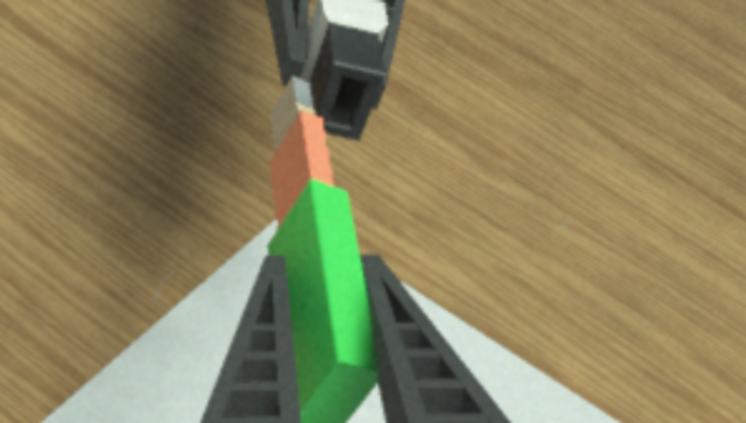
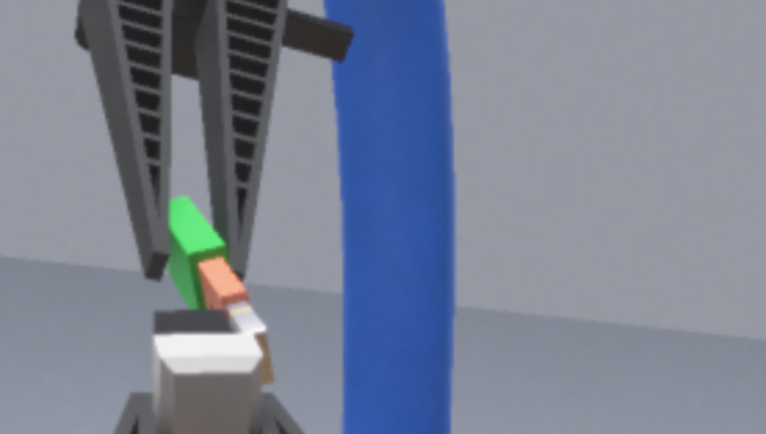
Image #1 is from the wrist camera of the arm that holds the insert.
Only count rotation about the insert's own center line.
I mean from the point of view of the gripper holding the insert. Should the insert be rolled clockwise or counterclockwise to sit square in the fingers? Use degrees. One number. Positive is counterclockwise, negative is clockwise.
27.3

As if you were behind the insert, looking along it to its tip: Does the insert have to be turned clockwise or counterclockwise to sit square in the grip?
counterclockwise

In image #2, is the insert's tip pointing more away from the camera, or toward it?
toward
